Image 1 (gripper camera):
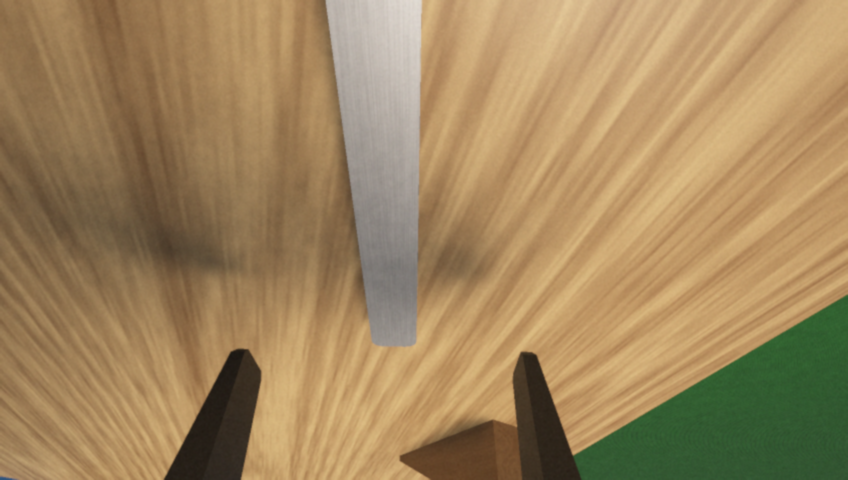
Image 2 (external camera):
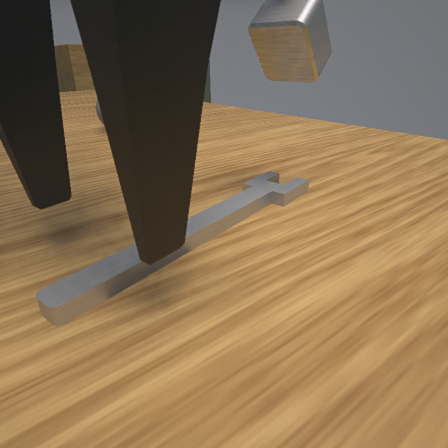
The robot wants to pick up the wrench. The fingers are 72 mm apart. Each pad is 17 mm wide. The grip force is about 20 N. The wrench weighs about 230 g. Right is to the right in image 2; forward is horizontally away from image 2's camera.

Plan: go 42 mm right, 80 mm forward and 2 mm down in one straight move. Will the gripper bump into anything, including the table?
No.
